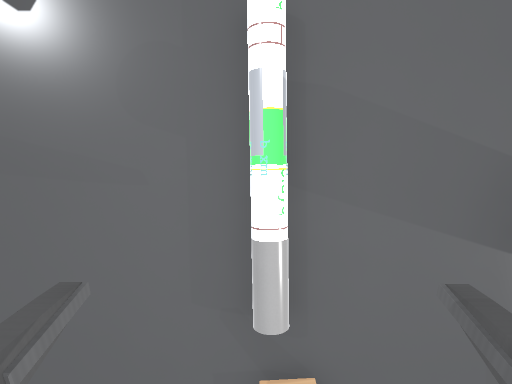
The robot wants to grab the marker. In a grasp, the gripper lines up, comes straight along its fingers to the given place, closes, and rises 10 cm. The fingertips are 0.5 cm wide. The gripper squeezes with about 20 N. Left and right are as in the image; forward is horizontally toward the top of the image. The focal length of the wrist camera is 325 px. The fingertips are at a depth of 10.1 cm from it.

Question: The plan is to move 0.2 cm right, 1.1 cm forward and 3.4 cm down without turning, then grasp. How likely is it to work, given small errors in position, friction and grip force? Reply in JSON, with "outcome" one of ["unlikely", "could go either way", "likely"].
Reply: {"outcome": "unlikely"}

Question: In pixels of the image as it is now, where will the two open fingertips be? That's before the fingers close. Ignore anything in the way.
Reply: (136, 231) and (397, 231)

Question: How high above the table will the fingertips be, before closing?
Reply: 1.6 cm
